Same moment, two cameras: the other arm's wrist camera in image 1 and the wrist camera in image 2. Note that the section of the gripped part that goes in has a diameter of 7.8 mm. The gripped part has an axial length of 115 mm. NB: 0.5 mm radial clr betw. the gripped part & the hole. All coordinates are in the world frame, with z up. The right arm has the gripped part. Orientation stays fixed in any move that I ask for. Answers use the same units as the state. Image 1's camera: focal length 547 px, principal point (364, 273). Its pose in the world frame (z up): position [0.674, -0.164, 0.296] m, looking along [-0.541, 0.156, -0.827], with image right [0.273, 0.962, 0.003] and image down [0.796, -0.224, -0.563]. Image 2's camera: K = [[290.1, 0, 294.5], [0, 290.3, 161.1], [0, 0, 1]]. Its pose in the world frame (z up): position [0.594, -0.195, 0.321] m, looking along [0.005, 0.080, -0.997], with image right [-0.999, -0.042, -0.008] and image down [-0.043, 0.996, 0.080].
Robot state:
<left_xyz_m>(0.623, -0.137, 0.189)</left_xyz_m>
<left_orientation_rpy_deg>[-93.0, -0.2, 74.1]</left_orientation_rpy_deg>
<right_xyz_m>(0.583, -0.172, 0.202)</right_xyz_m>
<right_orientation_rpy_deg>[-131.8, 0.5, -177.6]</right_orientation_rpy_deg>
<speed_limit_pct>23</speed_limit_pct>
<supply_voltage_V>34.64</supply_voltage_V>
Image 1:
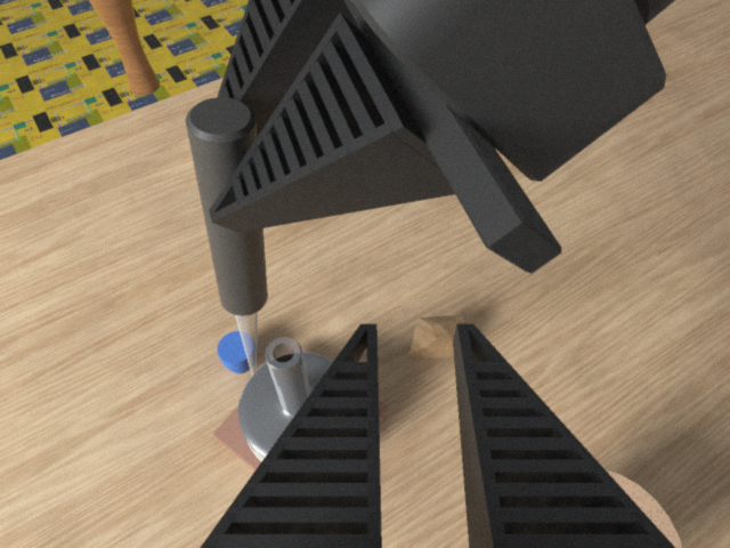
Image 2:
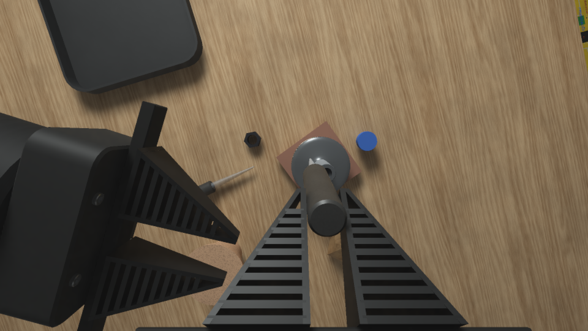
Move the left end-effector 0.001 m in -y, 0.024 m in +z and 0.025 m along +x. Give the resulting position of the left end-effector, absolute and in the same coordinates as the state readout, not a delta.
(0.648, -0.138, 0.213)
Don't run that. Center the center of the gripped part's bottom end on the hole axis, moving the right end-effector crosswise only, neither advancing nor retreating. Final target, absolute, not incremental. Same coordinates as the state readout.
(0.569, -0.160, 0.202)
